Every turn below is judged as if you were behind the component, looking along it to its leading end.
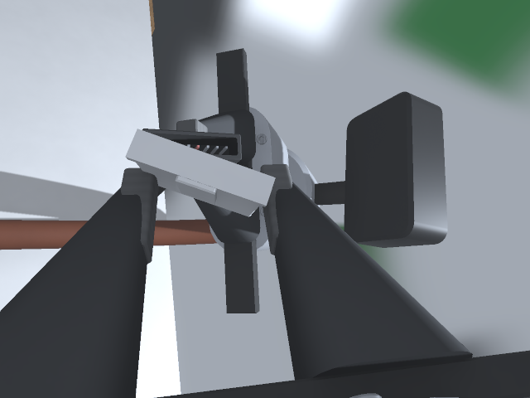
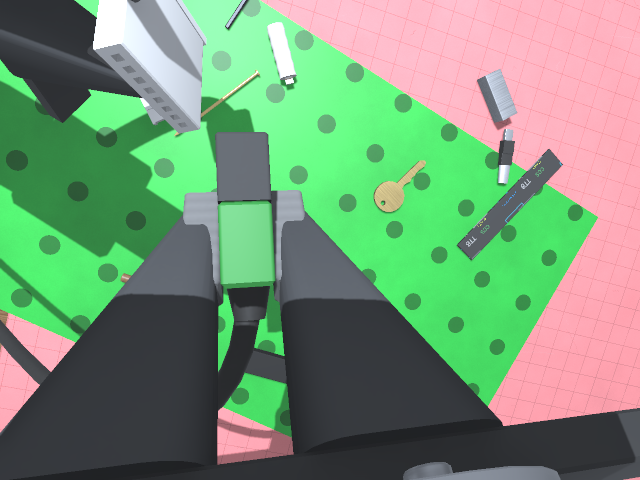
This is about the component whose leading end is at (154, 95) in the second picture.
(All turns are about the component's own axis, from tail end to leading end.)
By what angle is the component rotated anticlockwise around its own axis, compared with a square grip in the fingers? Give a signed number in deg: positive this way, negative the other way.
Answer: -22
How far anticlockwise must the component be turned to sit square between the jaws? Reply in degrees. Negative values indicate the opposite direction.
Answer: 22
